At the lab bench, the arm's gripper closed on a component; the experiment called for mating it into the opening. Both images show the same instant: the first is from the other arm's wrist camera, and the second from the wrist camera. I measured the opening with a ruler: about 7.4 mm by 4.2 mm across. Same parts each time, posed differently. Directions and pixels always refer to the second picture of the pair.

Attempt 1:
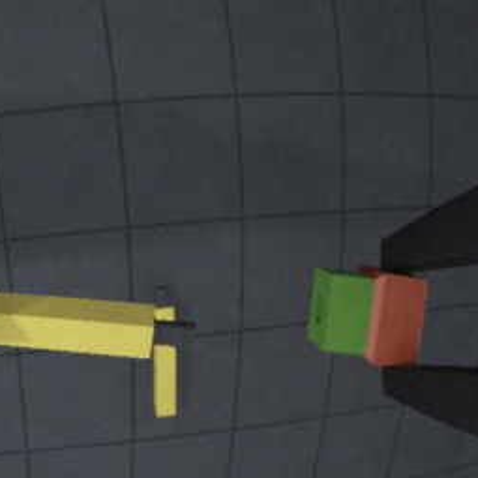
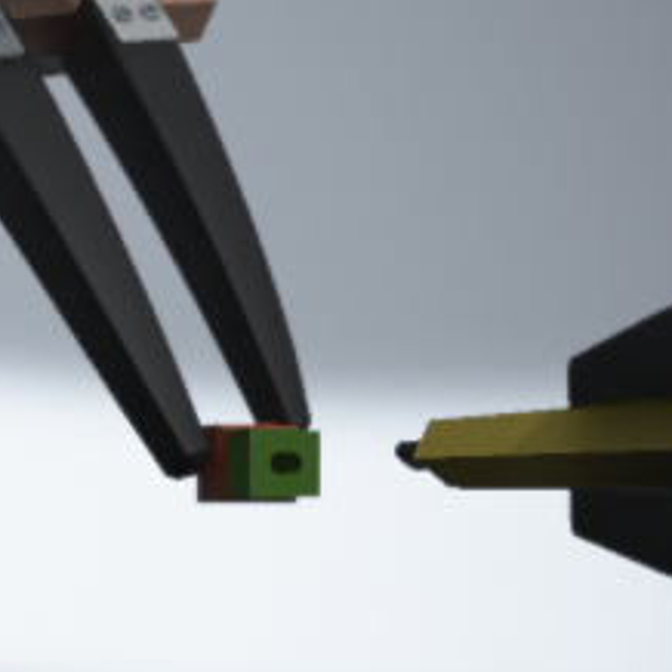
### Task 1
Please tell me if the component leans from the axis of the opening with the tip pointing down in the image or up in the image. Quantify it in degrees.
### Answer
0°
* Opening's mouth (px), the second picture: (286, 463)
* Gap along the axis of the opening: 29 mm

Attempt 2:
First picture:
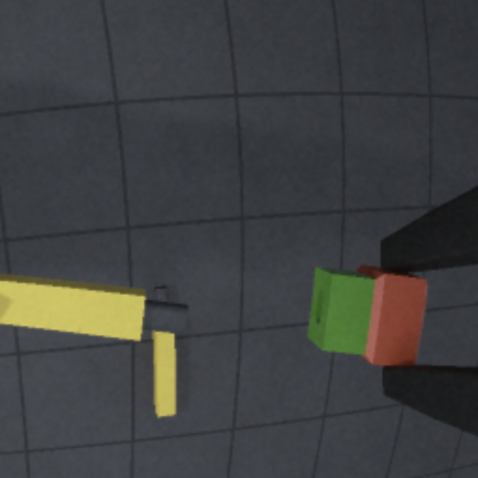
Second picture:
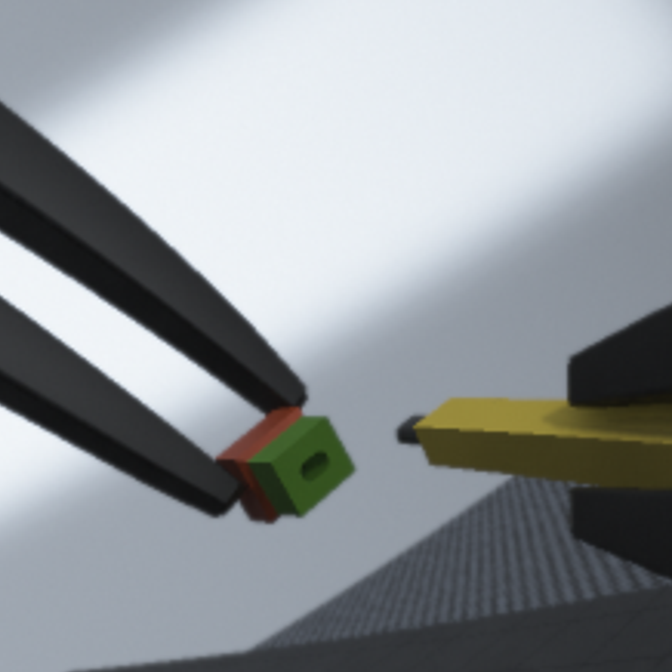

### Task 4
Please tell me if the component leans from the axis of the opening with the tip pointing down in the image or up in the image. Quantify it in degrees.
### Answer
2° up
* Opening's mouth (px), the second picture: (314, 466)
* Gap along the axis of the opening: 31 mm
